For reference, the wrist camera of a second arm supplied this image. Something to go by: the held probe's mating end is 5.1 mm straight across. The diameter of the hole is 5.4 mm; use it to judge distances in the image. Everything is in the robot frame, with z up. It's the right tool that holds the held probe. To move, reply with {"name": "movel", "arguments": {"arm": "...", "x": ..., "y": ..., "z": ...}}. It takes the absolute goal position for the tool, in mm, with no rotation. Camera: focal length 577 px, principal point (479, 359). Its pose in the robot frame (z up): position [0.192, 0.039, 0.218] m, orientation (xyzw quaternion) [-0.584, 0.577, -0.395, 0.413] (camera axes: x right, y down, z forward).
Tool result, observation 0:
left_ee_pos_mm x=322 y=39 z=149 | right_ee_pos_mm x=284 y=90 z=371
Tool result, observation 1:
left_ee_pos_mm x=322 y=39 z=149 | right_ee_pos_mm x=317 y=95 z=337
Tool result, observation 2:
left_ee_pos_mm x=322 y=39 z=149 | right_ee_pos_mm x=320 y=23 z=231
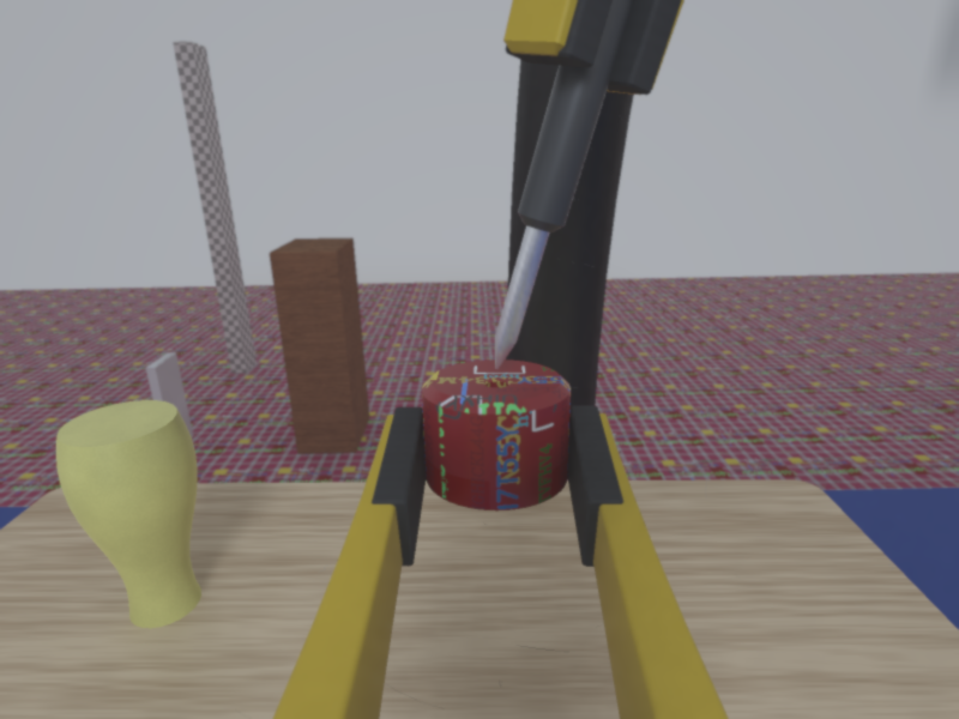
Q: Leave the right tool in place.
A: {"name": "movel", "arguments": {"arm": "right", "x": 320, "y": 23, "z": 231}}

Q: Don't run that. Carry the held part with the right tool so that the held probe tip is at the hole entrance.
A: {"name": "movel", "arguments": {"arm": "right", "x": 320, "y": 23, "z": 227}}
